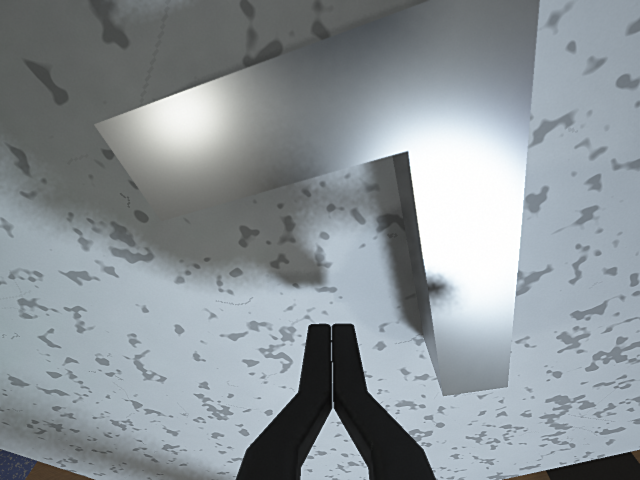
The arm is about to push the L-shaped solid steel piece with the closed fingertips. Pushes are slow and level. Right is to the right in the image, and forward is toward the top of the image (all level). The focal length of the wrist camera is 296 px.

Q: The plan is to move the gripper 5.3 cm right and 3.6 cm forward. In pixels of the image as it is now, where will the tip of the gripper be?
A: (511, 259)

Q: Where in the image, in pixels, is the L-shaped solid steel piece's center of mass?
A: (401, 211)

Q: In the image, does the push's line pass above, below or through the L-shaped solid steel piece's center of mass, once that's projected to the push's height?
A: Below it

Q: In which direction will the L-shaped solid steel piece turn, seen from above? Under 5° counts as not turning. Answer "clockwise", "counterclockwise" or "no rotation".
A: counterclockwise

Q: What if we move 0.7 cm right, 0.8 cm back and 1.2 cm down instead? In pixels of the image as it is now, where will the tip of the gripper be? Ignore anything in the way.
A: (346, 324)

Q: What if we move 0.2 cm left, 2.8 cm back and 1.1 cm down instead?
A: (325, 356)

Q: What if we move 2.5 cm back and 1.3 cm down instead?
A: (329, 347)

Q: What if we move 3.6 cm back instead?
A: (329, 389)

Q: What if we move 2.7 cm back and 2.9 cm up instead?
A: (331, 459)

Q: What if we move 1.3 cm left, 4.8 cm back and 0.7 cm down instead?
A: (301, 387)

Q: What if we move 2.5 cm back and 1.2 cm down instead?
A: (329, 349)
